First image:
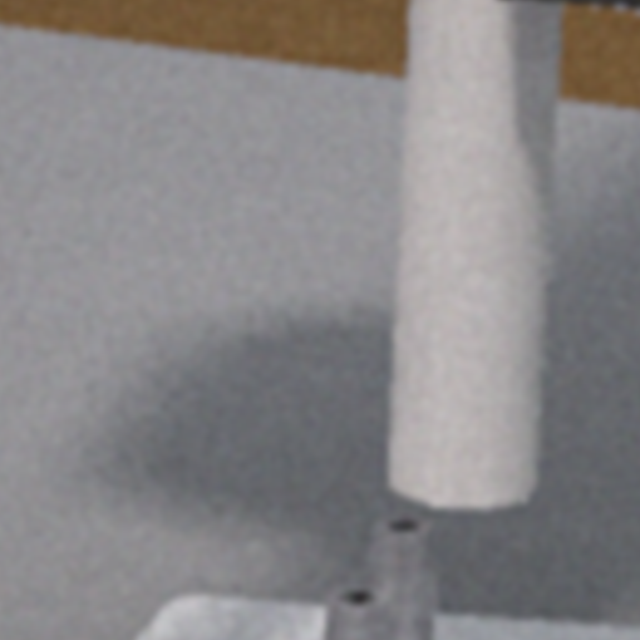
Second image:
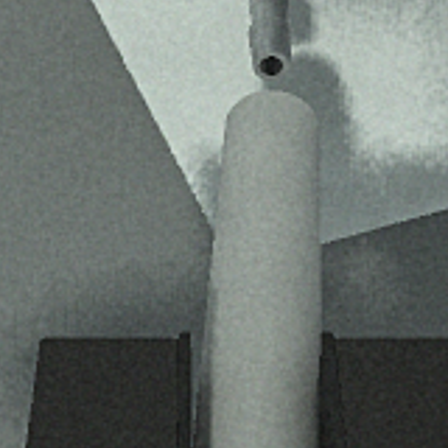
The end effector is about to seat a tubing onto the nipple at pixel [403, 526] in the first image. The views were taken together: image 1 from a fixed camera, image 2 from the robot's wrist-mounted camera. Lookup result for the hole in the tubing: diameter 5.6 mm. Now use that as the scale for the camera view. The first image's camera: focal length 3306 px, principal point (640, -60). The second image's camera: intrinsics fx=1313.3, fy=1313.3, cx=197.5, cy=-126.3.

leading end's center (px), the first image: (462, 484)
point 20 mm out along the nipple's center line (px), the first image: (406, 254)
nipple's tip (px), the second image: (271, 65)
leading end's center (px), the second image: (272, 127)
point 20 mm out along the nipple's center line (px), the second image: (273, 186)
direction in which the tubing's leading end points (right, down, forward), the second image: [0.08, -0.46, 0.88]
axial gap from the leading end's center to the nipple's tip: 0.7 mm
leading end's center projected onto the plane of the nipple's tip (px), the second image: (272, 123)
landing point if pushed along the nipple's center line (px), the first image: (462, 494)
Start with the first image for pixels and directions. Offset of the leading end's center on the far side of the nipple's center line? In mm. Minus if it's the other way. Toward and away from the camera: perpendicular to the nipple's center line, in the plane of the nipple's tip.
+6.9
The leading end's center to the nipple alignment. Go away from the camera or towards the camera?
towards
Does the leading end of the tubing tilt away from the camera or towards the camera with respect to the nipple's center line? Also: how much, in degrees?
1° away
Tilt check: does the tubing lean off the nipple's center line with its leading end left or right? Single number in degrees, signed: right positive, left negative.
-2
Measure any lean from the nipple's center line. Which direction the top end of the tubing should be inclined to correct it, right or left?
It should be inclined to the left.
